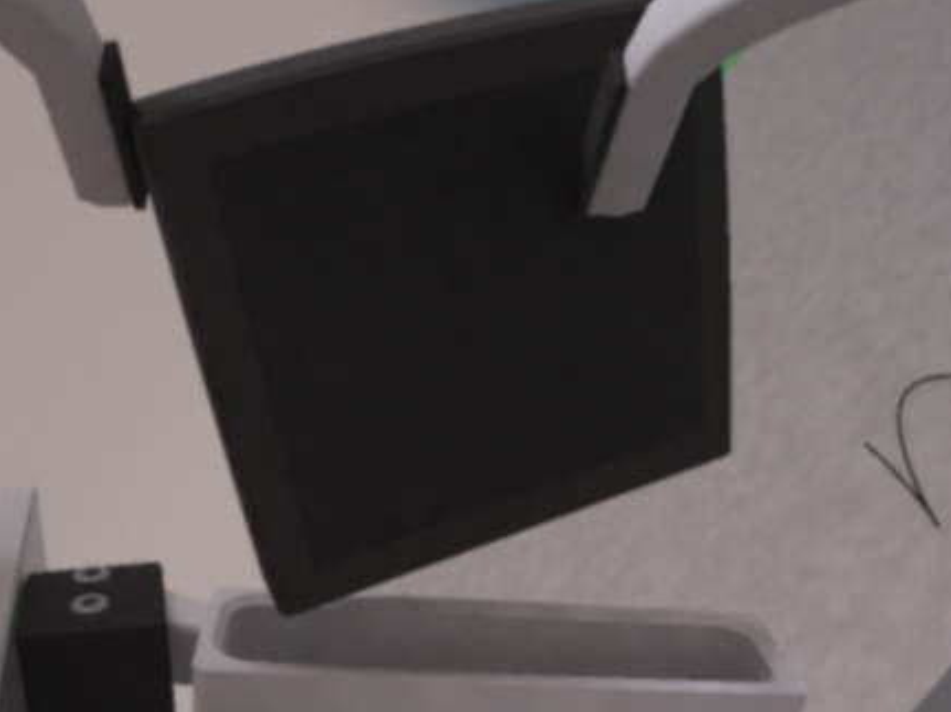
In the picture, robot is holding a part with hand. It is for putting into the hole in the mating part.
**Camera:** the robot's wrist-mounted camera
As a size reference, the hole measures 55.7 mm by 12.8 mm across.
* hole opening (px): (505, 637)
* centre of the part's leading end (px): (507, 514)
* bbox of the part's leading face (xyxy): [269, 427, 727, 618]
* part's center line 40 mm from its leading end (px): (453, 138)
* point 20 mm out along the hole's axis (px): (529, 446)
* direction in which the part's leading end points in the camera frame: [0.17, 0.76, 0.63]
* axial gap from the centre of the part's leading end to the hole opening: 10 mm
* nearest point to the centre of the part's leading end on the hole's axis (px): (517, 547)
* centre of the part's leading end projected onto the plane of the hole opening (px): (496, 599)

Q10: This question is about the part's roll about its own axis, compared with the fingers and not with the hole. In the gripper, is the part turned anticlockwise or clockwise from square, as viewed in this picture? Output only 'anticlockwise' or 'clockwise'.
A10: anticlockwise

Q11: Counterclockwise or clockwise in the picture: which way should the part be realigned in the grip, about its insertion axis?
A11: clockwise

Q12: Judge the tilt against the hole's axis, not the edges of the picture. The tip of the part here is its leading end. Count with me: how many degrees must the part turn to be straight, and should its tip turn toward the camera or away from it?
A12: 16 degrees, toward the camera.

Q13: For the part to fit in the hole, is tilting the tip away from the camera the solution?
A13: No

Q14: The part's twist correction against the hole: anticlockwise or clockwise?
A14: The twist correction is clockwise.

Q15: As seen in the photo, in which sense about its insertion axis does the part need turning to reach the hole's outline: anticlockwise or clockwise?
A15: clockwise

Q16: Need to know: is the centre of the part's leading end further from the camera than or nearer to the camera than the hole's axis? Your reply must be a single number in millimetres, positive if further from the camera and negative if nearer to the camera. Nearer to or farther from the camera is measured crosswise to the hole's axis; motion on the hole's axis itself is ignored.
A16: 8

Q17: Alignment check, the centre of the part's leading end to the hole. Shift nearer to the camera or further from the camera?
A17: nearer

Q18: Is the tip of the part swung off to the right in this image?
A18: Yes.

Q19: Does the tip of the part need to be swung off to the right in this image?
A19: No.
